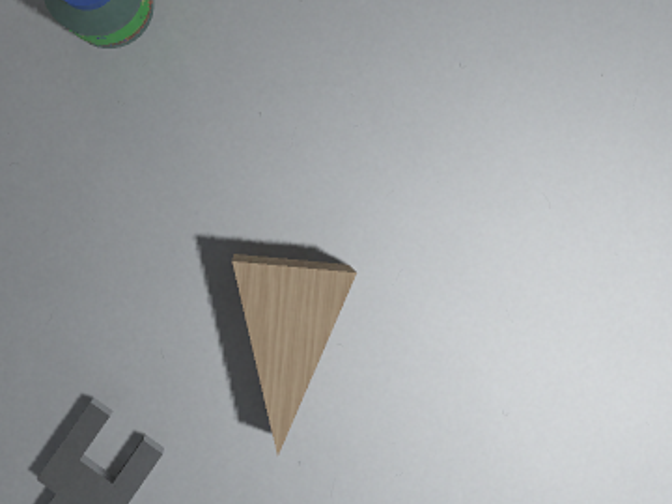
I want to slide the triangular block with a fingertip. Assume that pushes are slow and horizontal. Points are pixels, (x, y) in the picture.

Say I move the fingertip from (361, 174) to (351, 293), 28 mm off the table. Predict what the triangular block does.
It slides, and turns clockwise by about 25° (seen from above).
